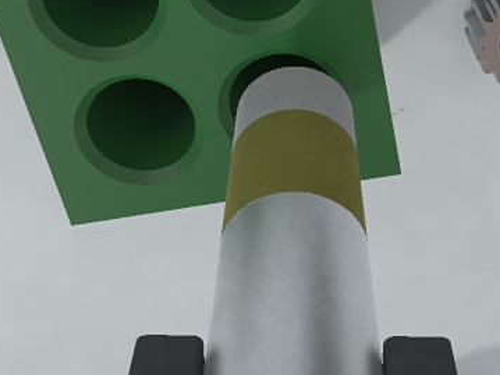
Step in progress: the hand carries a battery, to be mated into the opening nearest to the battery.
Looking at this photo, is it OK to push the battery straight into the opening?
No. Move the battery 2 mm left and 3 mm away from the camera. Then push it straight in.

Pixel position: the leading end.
(294, 116)

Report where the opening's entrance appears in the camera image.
(283, 107)

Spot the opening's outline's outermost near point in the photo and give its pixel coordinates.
(284, 58)

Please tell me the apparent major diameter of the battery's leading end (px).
115

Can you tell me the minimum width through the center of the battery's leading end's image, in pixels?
98

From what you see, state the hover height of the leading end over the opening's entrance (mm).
8

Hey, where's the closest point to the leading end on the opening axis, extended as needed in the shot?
(283, 130)

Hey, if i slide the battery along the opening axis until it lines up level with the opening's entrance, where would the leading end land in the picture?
(295, 93)
